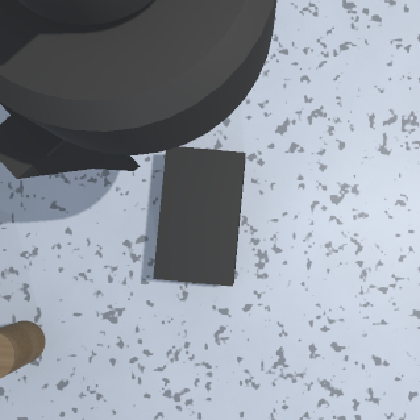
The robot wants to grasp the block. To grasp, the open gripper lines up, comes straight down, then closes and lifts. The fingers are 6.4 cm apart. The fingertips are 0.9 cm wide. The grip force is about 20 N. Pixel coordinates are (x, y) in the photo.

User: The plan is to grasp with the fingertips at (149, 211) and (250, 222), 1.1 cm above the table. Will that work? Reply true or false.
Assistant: true
